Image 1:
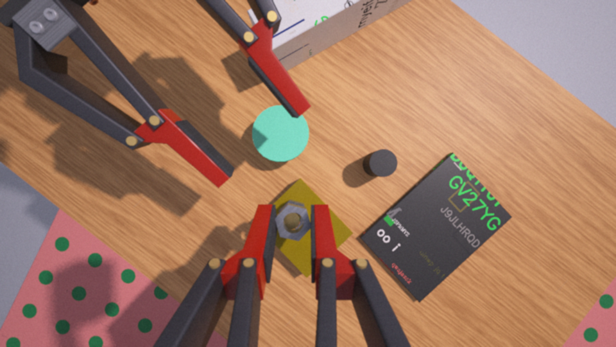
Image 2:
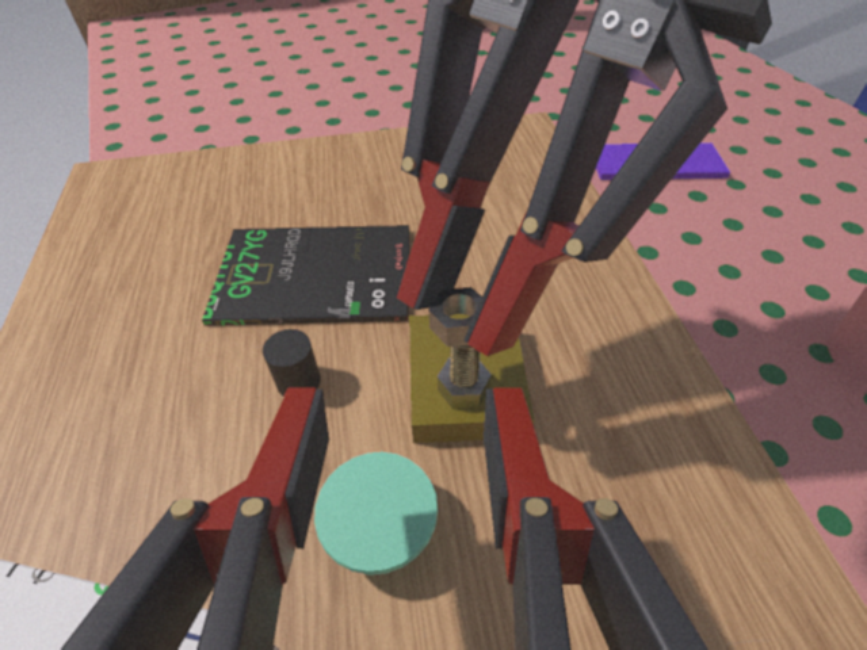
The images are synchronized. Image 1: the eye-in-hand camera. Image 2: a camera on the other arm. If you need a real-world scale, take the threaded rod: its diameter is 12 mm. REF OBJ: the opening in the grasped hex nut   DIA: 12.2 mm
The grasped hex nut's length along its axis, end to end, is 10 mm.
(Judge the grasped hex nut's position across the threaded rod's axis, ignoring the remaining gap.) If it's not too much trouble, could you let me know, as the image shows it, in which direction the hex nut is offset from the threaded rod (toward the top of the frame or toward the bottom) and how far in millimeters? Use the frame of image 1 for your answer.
Toward the top of the frame, 2 mm

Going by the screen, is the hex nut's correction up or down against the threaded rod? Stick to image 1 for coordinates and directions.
The correction is down on the screen.

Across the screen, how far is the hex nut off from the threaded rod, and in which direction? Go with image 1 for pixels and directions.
2 mm to the right

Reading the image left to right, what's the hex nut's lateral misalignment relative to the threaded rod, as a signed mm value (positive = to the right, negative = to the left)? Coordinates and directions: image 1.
+2 mm

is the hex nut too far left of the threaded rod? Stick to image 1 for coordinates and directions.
no
